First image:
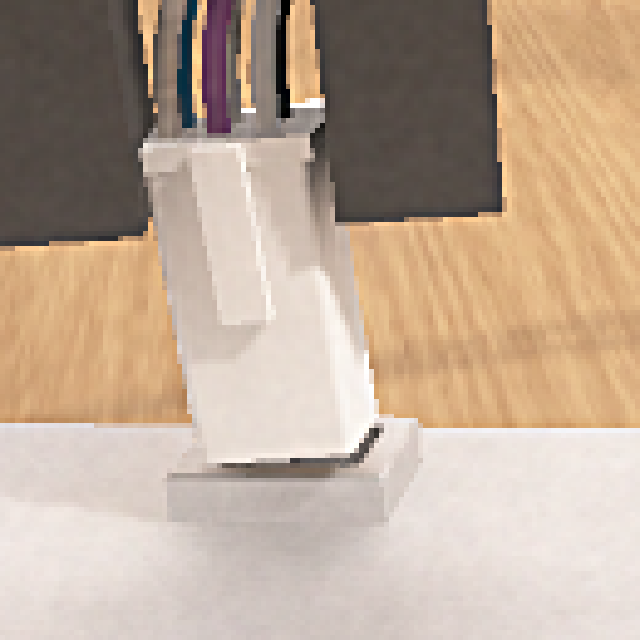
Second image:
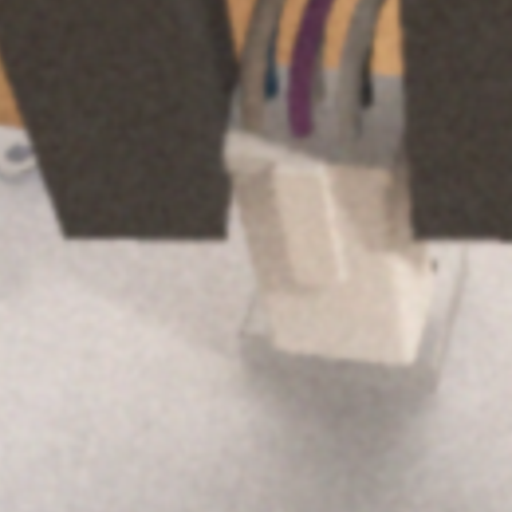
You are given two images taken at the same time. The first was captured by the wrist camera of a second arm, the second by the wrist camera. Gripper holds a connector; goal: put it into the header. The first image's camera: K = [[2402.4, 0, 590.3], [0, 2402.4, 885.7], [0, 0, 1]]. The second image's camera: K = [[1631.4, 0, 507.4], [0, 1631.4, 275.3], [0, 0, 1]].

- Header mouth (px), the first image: (295, 444)
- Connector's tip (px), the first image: (290, 440)
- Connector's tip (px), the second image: (354, 315)
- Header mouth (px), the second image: (356, 287)
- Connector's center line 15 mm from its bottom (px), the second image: (334, 211)
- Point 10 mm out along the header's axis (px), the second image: (352, 221)
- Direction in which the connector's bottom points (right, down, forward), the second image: [0.05, 0.65, 0.76]
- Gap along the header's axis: 0.22 cm
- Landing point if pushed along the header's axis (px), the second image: (355, 330)
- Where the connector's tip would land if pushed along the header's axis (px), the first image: (293, 464)
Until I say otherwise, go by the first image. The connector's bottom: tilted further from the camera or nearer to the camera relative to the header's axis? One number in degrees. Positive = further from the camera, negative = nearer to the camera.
-1
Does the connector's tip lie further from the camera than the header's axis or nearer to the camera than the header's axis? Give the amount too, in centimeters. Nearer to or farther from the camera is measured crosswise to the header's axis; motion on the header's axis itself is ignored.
0.54 cm nearer
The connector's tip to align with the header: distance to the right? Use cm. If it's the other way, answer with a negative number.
0.03
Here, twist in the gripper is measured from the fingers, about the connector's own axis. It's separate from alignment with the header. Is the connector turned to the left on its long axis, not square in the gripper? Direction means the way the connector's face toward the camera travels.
Yes
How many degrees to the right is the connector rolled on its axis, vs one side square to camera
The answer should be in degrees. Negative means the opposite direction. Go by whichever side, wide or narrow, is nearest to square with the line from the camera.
-17
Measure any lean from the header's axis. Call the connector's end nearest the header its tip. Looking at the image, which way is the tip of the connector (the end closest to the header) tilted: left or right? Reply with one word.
right
